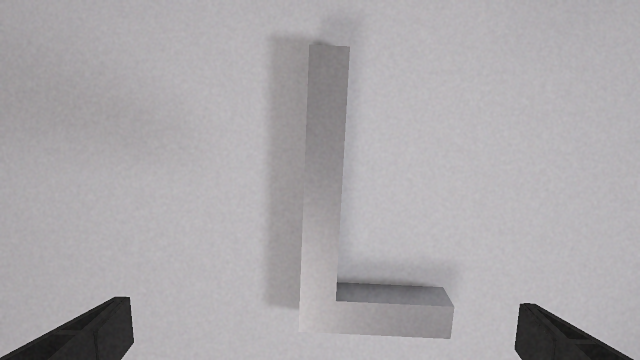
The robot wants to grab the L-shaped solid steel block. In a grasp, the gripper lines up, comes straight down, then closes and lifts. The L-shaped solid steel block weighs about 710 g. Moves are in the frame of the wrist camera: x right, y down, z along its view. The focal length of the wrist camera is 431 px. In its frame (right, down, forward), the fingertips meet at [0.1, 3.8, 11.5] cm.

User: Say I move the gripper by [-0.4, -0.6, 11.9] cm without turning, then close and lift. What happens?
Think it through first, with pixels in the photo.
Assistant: Open fingertips: [221, 237] and [409, 240]
Their height above the table: 1.1 cm
Way in: clear.
The fingers overlap it by 1.2 cm from their tips.
Width at the pads: 1.9 cm
Once gripped, the pads press on it head-on.
Weight: about 710 g
Center of mass: [343, 229], 1.4 cm horizontally from the middle of where it's gripped
The pads can hold that.
Answer: It's held firmly, and lifts cleanly.
